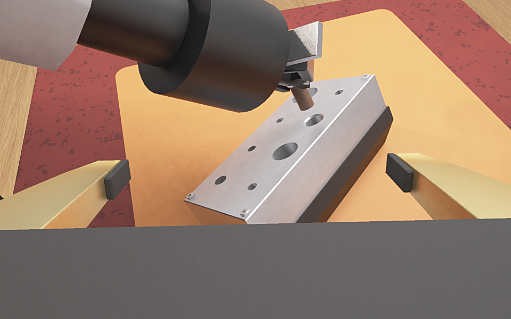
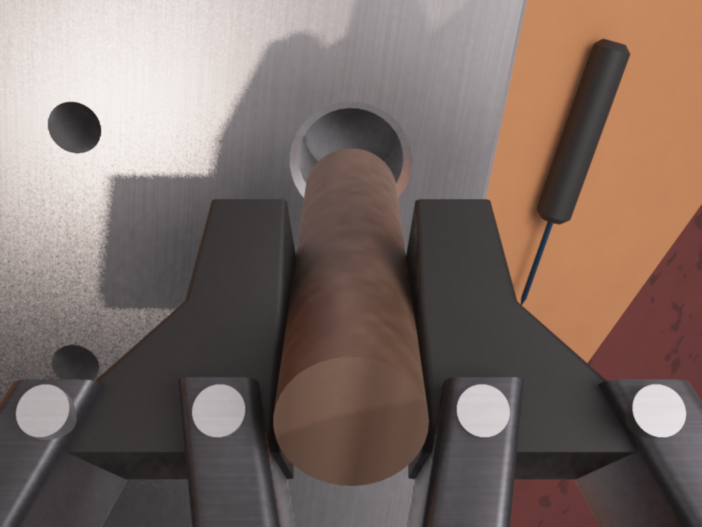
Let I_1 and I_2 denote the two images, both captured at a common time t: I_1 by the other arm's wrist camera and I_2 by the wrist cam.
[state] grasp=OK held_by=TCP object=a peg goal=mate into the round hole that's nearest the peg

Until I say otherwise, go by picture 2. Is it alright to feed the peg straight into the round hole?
Yes. It's lined up and straight, so guide it straight in.
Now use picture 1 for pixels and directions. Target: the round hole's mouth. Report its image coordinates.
[313, 119]
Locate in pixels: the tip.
[307, 106]
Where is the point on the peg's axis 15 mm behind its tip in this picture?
[299, 91]
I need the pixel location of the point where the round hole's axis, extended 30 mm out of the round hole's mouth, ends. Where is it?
[299, 90]
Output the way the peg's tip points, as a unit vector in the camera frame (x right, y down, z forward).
[0.46, 0.76, 0.46]
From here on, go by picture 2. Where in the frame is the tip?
[350, 192]
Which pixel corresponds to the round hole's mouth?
[350, 162]
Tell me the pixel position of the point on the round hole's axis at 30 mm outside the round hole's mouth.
[350, 239]
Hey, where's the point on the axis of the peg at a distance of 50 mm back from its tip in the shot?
[351, 393]
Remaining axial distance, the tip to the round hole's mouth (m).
0.0138 m
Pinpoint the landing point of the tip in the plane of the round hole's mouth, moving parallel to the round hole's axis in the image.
[350, 161]
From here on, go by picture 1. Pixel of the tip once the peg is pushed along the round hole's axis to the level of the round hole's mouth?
[313, 119]
